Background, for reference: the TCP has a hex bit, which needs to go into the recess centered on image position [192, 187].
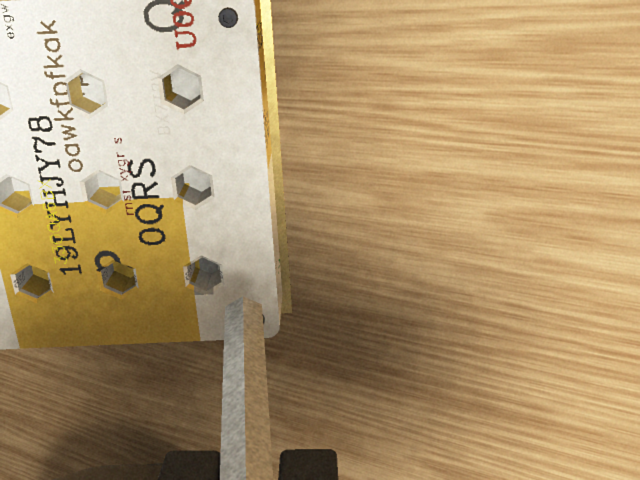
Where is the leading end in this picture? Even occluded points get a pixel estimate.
(244, 313)

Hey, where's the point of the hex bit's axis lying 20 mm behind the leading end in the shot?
(245, 370)

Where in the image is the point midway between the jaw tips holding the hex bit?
(252, 476)

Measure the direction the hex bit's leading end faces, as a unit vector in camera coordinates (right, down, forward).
[-0.10, -0.42, 0.90]

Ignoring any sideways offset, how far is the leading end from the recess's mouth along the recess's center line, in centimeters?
2.63 cm

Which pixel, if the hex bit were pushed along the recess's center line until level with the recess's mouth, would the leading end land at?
(254, 259)

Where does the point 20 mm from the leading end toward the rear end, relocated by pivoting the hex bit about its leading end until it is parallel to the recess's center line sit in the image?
(233, 368)

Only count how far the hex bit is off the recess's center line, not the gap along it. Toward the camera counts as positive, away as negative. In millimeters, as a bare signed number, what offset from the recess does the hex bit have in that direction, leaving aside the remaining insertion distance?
-12.6

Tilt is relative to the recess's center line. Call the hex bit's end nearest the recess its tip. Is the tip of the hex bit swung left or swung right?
It's swung left.

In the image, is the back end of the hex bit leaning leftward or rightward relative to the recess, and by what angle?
Rightward, 5.8°

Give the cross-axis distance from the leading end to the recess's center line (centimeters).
2.23
